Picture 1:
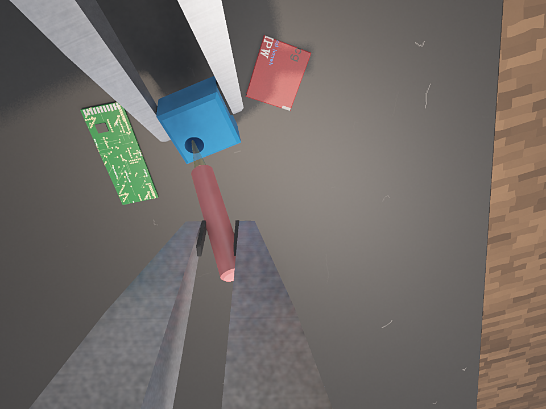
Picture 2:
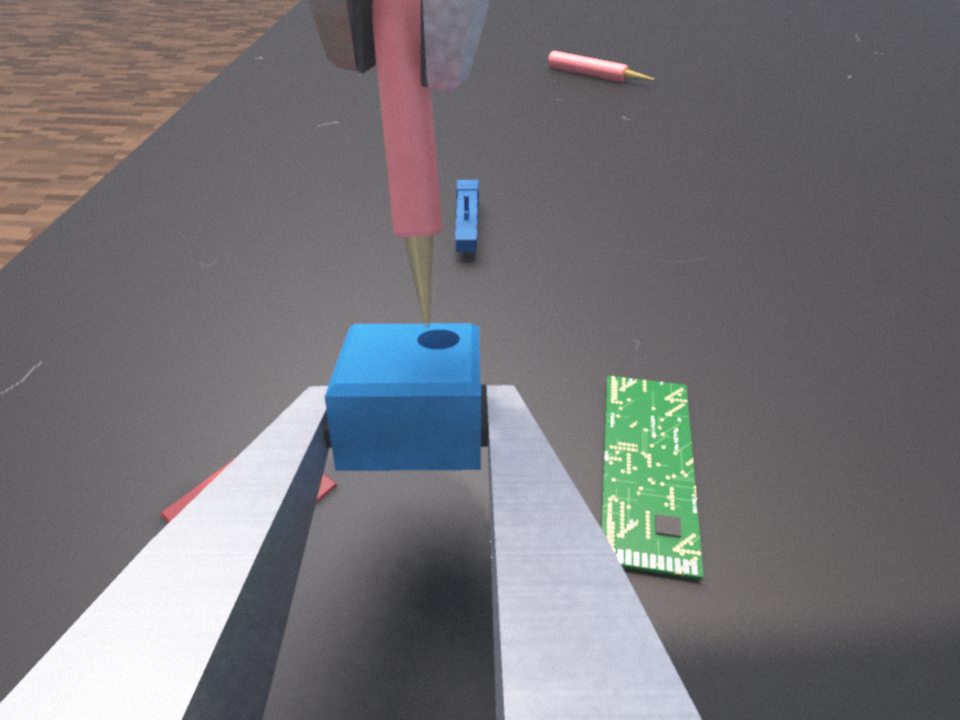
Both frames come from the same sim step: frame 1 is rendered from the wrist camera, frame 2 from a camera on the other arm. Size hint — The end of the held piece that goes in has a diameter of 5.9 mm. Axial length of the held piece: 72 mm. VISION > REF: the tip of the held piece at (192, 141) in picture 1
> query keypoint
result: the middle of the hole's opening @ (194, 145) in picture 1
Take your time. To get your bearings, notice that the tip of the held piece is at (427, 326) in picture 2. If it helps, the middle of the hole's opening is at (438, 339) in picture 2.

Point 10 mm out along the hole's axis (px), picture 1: (194, 156)
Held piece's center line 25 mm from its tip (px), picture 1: (204, 181)
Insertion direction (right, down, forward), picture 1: [-0.18, -0.66, 0.73]
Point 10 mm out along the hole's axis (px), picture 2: (437, 298)
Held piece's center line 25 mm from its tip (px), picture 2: (415, 204)
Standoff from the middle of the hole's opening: 6.1 mm
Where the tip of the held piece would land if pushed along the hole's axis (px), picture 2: (428, 352)
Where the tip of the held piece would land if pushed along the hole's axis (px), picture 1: (192, 134)
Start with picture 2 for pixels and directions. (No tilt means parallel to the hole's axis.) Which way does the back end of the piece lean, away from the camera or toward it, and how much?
Away from the camera, 17 degrees.
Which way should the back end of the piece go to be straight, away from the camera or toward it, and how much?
Toward the camera, 17 degrees.
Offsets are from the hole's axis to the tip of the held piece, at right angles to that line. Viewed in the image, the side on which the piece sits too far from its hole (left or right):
Left
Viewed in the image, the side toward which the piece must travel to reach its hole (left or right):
Right
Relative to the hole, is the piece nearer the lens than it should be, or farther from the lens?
Nearer
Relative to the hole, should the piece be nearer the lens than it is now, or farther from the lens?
Farther
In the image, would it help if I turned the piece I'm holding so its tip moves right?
No
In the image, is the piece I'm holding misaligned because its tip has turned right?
Yes
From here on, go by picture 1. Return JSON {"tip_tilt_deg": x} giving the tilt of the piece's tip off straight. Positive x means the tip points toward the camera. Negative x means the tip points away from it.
{"tip_tilt_deg": 14}
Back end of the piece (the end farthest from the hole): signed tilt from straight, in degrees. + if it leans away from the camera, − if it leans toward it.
14°
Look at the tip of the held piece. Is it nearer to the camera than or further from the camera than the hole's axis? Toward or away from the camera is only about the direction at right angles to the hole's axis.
Nearer
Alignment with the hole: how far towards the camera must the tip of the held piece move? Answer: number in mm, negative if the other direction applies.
-6.2
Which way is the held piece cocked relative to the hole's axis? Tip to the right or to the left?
Left
